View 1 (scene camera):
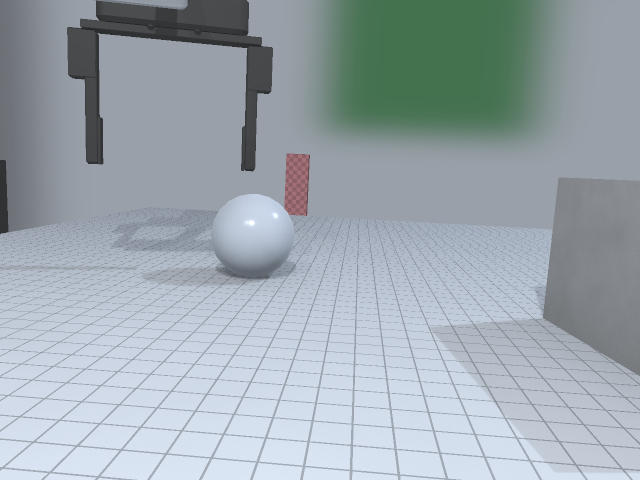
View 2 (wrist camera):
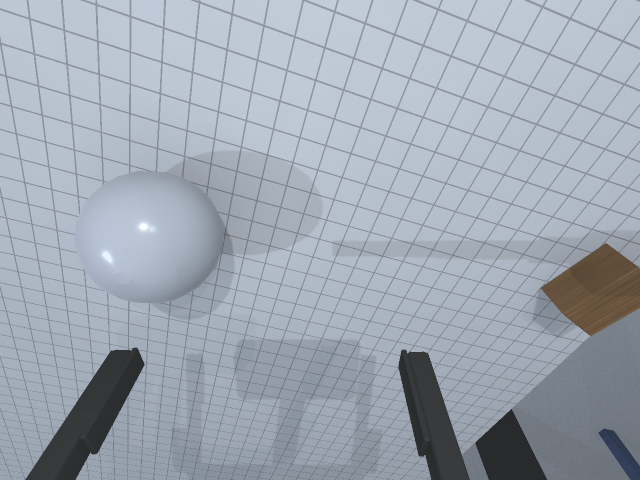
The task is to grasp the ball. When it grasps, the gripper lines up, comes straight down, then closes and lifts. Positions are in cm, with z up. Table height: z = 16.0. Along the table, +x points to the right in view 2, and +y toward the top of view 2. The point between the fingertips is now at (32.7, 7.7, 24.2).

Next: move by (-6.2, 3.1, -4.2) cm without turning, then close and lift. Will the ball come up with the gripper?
Yes.

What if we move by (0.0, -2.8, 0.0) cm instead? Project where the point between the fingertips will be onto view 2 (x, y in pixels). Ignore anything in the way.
(275, 396)

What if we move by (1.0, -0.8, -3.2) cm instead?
(298, 314)

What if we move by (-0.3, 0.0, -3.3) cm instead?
(273, 301)

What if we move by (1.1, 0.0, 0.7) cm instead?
(295, 370)

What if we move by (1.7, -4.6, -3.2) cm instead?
(313, 363)

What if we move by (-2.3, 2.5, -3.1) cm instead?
(223, 263)

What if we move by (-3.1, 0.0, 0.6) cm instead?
(190, 368)

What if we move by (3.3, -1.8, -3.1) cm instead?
(344, 330)
